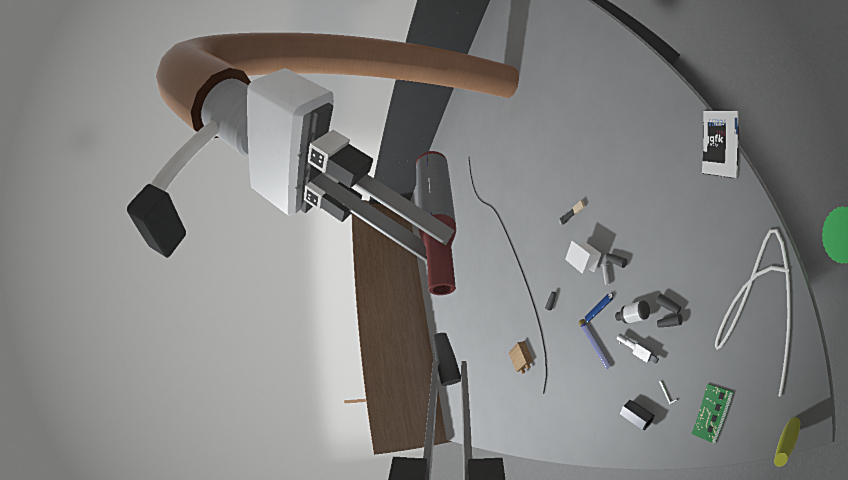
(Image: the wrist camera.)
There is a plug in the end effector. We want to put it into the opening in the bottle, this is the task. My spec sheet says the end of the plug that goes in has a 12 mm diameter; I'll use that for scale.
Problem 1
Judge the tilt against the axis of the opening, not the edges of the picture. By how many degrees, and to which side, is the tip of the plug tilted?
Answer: 10° to the left
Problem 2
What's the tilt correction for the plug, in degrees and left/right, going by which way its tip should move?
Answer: 10° right
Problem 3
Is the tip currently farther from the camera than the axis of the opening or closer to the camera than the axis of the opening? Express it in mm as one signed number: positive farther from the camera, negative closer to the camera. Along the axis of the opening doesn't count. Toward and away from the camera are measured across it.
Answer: +4.1
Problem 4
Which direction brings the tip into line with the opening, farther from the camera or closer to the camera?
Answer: closer
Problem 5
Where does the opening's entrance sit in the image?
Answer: [442, 289]
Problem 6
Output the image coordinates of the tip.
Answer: [439, 335]
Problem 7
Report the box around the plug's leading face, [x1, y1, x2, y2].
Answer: [432, 332, 446, 338]
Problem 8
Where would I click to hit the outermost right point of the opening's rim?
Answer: [451, 288]
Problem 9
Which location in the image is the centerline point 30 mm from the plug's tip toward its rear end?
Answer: [451, 380]
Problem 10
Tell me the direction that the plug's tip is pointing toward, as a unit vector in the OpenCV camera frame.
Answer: [-0.21, -0.75, 0.63]
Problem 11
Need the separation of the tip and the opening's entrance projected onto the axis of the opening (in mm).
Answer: 30.2 mm
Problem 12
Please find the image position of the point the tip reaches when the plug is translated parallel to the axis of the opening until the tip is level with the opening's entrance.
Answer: [436, 292]
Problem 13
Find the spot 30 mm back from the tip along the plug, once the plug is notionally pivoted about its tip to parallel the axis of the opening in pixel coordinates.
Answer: [442, 382]
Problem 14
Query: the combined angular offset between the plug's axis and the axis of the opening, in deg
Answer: 11°
